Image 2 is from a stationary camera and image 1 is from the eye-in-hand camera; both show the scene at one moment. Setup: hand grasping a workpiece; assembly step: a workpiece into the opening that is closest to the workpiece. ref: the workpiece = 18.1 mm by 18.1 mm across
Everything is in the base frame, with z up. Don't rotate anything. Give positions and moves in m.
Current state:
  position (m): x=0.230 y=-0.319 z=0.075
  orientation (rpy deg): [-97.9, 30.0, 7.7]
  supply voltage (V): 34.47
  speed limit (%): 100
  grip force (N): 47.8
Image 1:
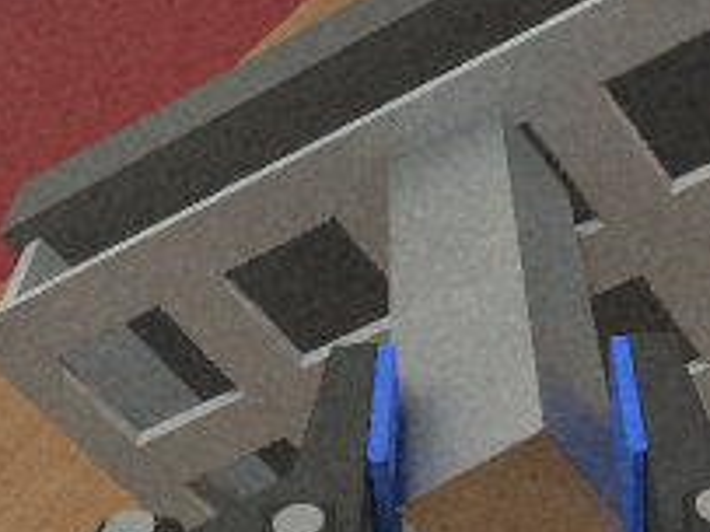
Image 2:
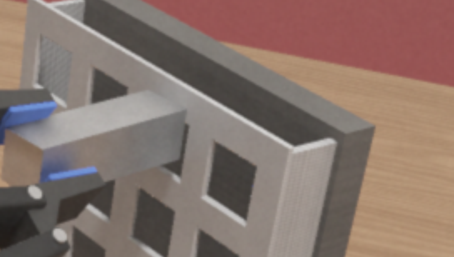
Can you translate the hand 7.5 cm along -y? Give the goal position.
x=0.230 y=-0.394 z=0.075
